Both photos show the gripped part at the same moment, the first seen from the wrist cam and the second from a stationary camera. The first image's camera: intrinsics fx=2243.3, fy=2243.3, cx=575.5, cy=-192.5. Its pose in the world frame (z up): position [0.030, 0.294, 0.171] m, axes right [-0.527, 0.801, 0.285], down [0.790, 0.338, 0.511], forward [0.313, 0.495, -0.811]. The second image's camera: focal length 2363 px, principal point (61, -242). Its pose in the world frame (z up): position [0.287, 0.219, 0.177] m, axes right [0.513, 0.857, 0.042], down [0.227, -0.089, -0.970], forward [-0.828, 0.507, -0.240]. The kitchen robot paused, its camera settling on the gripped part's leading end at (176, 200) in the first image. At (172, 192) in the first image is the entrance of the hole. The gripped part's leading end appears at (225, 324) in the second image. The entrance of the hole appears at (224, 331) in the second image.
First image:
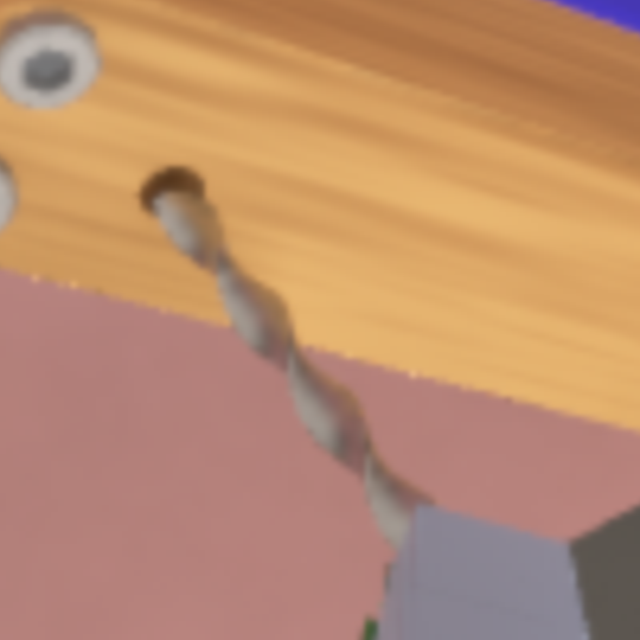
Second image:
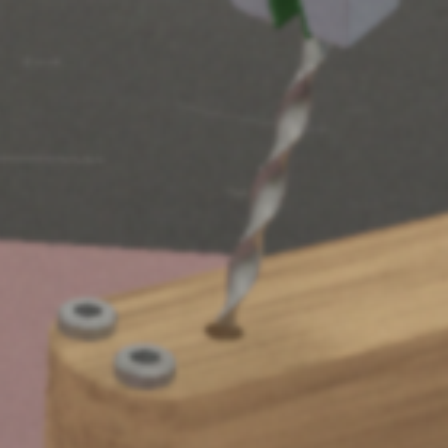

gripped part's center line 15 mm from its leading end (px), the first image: (297, 365)
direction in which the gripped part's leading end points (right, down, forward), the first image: [-0.58, -0.54, 0.60]
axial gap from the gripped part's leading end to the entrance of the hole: 0.8 mm
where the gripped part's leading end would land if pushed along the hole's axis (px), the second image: (224, 331)
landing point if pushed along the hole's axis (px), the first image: (174, 192)

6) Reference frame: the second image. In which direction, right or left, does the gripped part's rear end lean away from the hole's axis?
right

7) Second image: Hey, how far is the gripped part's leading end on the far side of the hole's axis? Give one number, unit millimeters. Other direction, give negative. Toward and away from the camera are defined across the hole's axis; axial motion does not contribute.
0.1

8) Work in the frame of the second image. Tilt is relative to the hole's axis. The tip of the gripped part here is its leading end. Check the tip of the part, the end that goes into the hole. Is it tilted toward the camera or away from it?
Toward the camera

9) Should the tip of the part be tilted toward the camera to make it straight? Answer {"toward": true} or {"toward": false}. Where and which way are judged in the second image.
{"toward": false}

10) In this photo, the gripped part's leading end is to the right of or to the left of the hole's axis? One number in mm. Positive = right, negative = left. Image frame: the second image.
0.1
